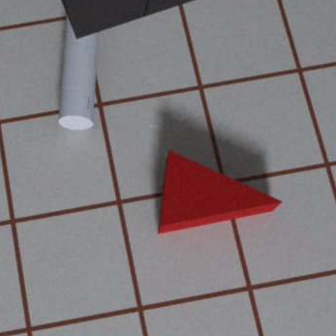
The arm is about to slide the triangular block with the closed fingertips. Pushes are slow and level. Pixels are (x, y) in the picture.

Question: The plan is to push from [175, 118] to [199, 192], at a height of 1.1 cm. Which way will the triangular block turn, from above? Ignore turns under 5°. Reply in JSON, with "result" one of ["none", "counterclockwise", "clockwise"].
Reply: {"result": "counterclockwise"}
